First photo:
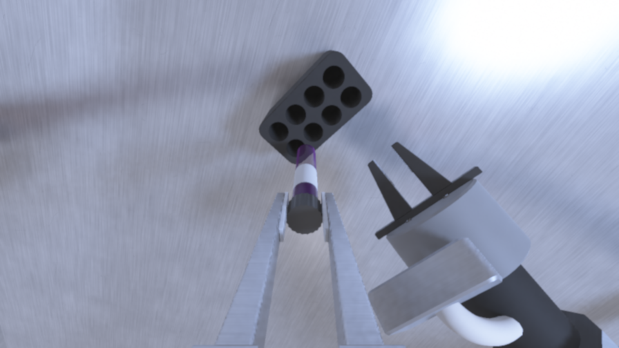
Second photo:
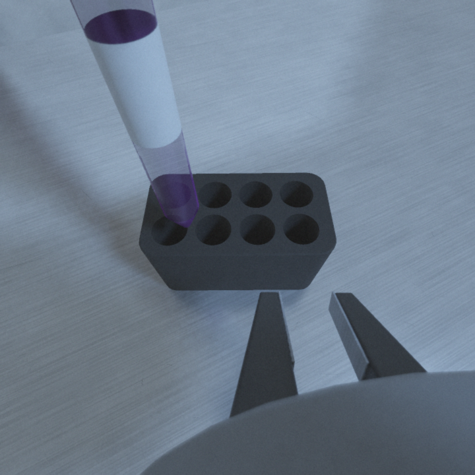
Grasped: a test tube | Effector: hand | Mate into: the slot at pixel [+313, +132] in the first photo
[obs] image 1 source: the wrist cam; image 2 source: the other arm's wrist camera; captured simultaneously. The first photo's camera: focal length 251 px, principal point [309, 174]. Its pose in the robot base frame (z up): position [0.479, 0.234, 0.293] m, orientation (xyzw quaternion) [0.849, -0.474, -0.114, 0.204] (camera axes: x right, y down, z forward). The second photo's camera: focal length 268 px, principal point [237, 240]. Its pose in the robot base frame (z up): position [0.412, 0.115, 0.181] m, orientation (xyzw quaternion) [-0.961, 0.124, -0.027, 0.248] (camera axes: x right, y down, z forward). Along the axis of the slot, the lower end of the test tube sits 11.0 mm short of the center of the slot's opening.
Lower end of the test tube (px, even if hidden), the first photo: [306, 147]
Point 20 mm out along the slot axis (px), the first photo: [313, 139]
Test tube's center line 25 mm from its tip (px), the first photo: [306, 157]
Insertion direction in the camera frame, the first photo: [0.00, -0.45, 0.89]
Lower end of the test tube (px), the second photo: [186, 224]
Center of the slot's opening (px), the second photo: [213, 229]
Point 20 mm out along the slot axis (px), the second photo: [209, 207]
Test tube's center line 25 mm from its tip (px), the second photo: [176, 192]
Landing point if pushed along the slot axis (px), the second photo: [190, 235]
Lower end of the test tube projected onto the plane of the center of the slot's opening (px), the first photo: [306, 143]
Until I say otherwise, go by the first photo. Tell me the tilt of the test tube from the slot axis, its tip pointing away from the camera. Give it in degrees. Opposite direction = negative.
0
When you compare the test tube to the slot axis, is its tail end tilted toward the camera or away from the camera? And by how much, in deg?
0 degrees
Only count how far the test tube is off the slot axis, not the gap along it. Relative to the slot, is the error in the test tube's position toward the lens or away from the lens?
Away from the lens
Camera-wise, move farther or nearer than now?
Nearer
